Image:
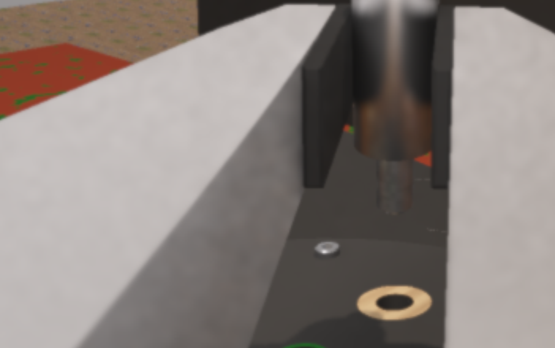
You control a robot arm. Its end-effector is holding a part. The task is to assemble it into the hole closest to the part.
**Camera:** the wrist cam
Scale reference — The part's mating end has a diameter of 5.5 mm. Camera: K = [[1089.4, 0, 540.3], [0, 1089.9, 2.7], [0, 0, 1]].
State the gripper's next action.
Tilt the part's back end 9° away from the viewer, pivoting on its tip. Then push it straight in.
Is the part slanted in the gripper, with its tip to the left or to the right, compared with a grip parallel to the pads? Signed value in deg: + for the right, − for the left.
0
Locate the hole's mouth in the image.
x=394, y=302
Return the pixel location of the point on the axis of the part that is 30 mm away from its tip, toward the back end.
x=395, y=19
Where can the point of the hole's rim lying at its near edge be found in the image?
x=394, y=311
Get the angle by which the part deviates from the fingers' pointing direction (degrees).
81°
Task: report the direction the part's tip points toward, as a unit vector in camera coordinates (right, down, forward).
[-0.05, 0.94, 0.35]
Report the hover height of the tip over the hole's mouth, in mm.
15.0 mm
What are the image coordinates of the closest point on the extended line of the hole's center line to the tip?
x=395, y=208
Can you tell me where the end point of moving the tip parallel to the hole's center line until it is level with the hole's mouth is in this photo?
x=394, y=302
